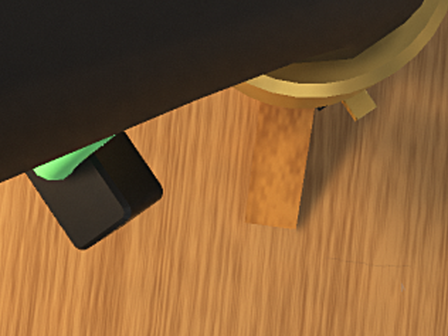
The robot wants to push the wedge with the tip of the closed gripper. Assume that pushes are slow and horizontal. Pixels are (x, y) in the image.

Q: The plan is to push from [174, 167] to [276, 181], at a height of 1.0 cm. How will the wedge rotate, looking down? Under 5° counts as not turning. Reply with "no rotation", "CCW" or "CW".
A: CCW
